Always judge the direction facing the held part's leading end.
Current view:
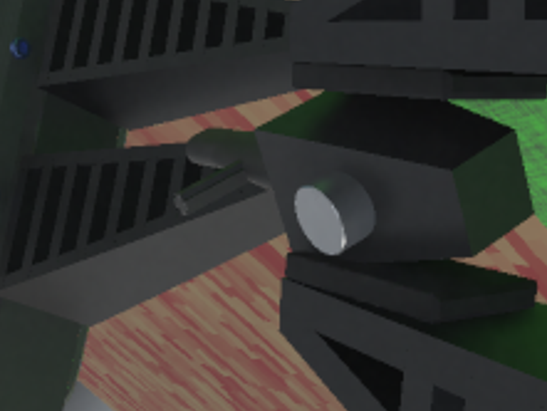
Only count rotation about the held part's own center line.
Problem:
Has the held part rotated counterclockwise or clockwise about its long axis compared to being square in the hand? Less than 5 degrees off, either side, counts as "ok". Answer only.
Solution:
Clockwise
